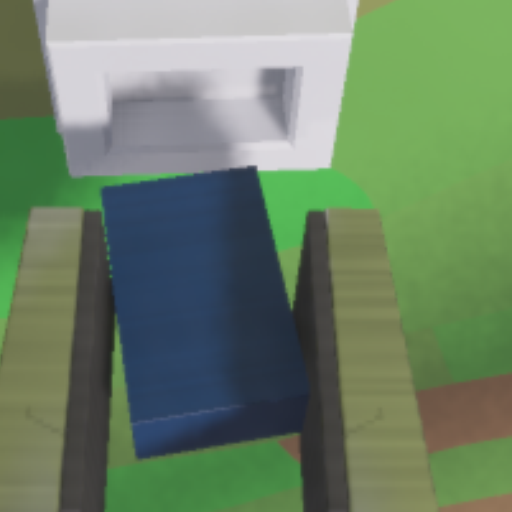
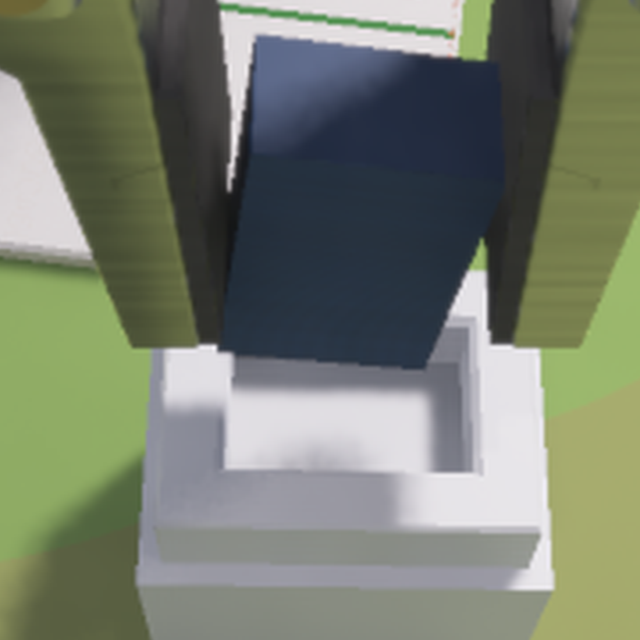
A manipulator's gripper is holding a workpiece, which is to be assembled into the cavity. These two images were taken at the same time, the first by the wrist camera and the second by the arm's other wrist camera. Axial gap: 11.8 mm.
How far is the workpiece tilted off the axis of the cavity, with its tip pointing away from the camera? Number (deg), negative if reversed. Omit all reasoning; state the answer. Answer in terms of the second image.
0

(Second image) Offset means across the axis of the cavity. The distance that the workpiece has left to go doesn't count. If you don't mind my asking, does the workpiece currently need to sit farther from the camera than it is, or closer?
closer

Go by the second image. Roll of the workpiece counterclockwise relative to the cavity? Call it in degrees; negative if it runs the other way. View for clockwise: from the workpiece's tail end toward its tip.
0

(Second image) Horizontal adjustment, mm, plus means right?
2.6 mm

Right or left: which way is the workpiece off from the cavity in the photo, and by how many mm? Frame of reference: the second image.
Left, 2.6 mm

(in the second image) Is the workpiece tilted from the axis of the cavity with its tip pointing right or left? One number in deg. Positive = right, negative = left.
-7

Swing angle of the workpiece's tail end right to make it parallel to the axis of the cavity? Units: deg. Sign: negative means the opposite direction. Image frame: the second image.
-7
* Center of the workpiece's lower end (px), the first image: [179, 199]
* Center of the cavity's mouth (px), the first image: [200, 113]
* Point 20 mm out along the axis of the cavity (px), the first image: [207, 273]
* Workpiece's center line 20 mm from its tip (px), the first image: [212, 381]
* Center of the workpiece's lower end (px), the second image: [321, 309]
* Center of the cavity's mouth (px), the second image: [349, 392]
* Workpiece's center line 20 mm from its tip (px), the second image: [367, 150]
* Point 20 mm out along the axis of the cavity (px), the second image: [360, 260]
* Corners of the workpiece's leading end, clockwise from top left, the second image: [220, 249], [421, 268], [424, 371], [216, 353]
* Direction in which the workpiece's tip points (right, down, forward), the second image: [-0.17, 0.40, 0.90]
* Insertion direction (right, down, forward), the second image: [-0.04, 0.41, 0.91]
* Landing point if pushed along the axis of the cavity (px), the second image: [319, 383]
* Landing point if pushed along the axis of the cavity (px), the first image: [176, 109]
